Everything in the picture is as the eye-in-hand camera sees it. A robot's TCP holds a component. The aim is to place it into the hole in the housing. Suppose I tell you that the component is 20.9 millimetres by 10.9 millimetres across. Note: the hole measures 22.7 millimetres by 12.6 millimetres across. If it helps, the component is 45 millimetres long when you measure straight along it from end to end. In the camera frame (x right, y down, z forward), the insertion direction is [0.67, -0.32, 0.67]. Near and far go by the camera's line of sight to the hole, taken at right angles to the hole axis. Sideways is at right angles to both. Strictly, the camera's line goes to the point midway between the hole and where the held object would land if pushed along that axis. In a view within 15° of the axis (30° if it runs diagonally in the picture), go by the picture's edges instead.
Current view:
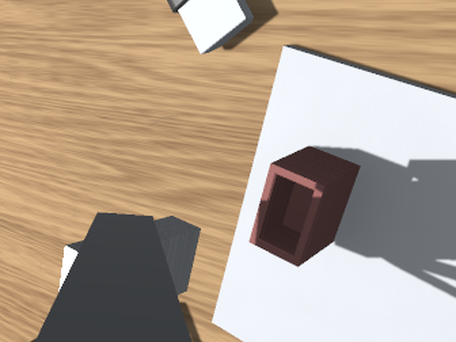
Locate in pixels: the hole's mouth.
[284, 215]
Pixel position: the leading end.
[179, 253]
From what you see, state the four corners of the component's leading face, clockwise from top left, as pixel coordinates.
[171, 215], [201, 228], [186, 291], [159, 276]
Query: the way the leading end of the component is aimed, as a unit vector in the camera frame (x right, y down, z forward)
[0.67, -0.20, 0.72]
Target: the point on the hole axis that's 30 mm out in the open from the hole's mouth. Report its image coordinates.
[230, 247]
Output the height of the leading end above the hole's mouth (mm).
25.5
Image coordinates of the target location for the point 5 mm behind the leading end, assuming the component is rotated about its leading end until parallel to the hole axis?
[169, 258]
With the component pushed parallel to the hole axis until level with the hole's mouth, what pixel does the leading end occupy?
[226, 228]
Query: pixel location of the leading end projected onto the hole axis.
[239, 242]
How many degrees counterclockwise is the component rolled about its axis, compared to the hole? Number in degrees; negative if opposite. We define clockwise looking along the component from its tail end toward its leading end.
4.3
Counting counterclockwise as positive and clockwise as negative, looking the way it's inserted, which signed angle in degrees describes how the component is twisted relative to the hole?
4.3°
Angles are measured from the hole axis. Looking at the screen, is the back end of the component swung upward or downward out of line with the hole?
upward
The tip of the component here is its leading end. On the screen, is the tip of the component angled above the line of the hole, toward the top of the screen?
No
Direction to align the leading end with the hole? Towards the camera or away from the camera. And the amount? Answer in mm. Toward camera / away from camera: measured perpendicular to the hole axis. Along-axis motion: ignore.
21.8 mm towards
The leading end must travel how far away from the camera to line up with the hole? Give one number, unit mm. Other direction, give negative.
-21.8
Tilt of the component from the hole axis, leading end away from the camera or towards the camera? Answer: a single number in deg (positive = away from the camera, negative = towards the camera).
4.9
